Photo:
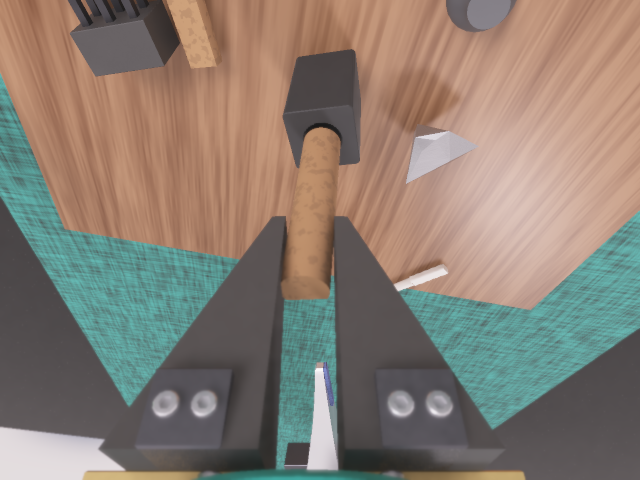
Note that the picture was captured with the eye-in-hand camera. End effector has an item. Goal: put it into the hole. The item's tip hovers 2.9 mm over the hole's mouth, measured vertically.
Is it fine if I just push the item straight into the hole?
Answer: Yes. It's lined up and straight, so push it straight in.

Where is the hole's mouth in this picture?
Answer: (322, 139)

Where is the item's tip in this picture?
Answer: (322, 143)

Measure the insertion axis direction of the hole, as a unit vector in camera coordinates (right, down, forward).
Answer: [0.07, -0.75, 0.66]
